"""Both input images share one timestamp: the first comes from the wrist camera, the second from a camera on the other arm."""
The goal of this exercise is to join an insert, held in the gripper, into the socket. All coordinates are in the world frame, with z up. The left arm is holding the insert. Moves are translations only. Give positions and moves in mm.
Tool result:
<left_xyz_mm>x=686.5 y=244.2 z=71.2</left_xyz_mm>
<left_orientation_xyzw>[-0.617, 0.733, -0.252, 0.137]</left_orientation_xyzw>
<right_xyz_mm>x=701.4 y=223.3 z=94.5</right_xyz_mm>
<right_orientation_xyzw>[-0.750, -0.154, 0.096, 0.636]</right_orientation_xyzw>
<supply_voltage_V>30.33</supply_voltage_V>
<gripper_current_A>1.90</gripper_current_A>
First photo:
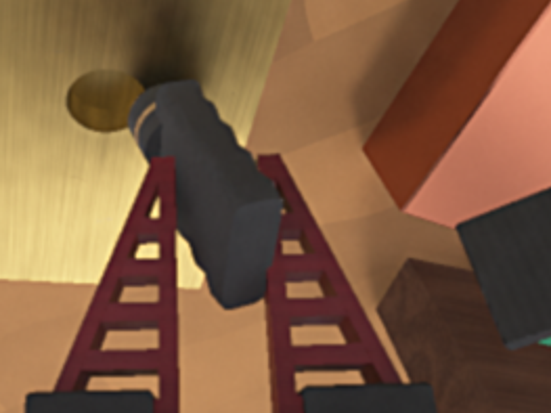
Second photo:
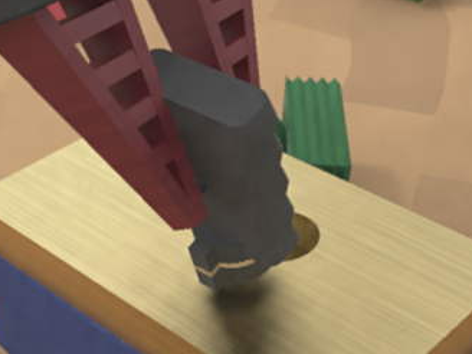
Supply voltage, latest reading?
30.33 V

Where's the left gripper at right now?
x=686.5 y=244.2 z=71.2
